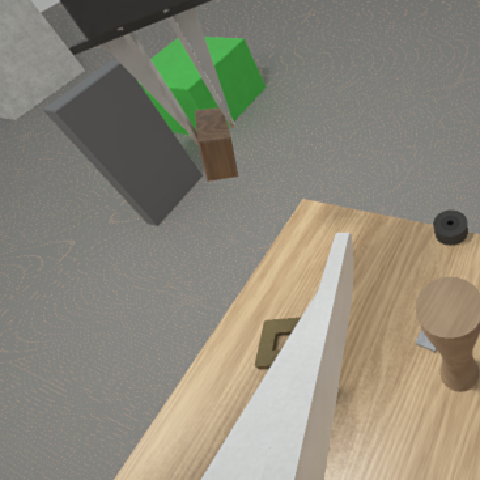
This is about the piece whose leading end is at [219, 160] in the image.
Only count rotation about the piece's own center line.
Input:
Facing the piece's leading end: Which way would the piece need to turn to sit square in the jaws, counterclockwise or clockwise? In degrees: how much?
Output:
Counterclockwise, 18°
